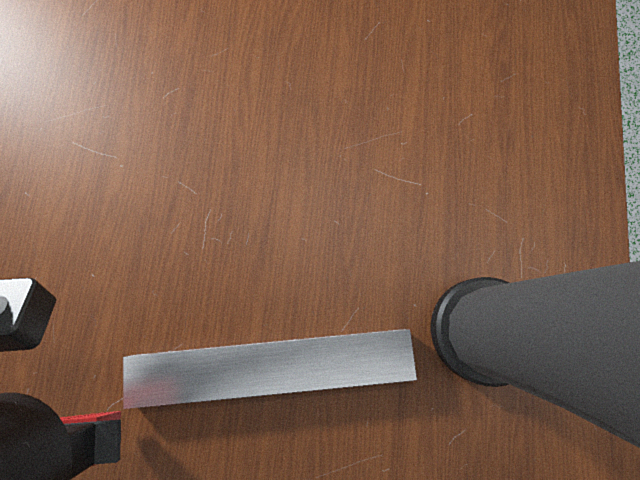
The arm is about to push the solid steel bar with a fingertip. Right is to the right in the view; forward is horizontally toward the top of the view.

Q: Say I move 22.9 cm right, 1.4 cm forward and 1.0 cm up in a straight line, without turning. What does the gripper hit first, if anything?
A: Nothing
